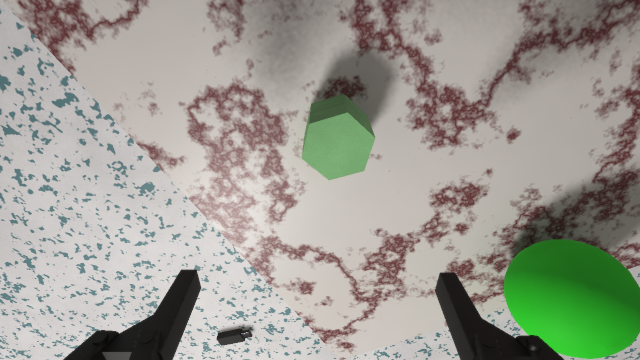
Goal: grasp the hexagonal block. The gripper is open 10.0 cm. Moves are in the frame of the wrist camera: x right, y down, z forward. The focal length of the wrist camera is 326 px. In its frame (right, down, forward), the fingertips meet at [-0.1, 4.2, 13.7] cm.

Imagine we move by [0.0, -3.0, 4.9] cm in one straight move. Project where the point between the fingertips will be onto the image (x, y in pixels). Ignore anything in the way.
[319, 202]

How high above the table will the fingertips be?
1.7 cm

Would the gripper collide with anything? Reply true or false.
false

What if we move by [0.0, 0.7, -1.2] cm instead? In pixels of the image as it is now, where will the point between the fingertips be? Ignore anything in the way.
[318, 309]

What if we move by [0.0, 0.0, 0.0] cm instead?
[317, 280]
